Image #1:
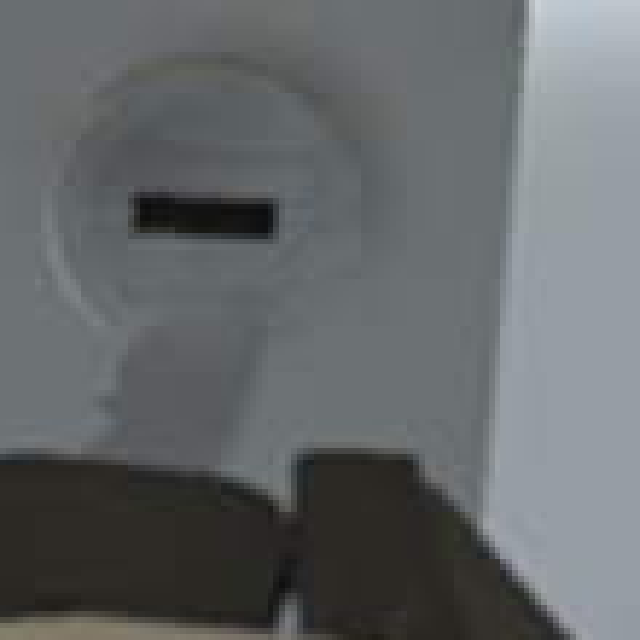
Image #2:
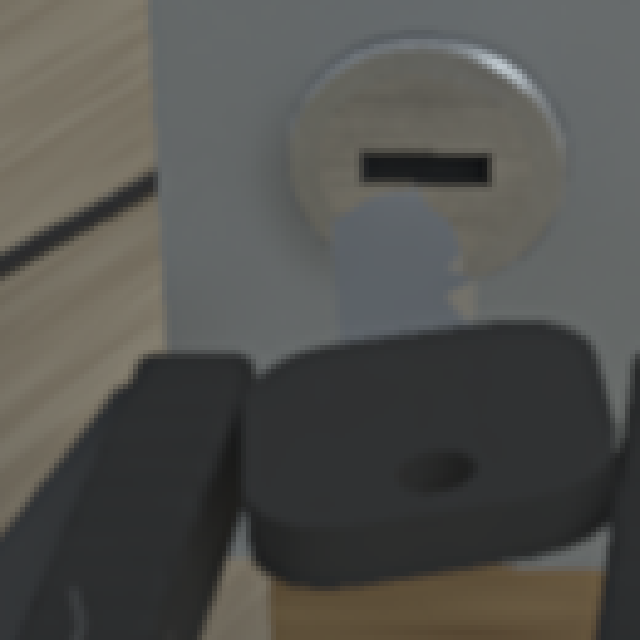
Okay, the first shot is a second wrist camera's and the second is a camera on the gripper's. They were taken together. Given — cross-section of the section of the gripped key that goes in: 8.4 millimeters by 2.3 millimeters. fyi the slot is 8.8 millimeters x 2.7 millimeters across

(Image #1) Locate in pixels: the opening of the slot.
[204, 216]
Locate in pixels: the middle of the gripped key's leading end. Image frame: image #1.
[209, 315]
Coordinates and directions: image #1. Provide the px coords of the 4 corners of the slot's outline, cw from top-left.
[132, 191], [280, 199], [276, 242], [130, 234]
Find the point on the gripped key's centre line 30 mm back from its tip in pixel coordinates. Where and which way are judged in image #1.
[80, 598]
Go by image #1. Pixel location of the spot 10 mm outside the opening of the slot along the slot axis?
[210, 268]
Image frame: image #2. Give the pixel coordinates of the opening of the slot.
[426, 168]
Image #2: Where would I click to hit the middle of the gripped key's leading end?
[398, 209]
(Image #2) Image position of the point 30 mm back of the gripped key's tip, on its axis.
[431, 455]
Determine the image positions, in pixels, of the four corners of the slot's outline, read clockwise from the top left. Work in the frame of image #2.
[359, 148], [492, 152], [492, 187], [360, 183]
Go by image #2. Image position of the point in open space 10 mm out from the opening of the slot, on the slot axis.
[399, 257]
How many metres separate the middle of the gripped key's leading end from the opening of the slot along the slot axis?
0.009 m
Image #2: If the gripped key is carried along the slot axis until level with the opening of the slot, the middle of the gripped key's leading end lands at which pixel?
[423, 128]
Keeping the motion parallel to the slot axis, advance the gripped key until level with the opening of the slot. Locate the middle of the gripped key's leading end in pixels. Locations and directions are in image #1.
[203, 265]
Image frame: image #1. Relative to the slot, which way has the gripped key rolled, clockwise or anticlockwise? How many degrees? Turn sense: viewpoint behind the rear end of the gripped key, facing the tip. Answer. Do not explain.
anticlockwise, 3 deg
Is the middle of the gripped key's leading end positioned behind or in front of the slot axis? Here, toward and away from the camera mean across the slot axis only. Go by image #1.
behind
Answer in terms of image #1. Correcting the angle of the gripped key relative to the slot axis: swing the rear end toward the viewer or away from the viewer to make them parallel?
toward
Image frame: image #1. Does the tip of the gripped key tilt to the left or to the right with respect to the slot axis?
right
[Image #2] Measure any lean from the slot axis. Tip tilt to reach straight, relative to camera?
13° toward the camera.
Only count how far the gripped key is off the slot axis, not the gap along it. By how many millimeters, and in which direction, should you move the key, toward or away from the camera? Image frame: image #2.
3 mm away from the camera
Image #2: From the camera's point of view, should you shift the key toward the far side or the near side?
The far side
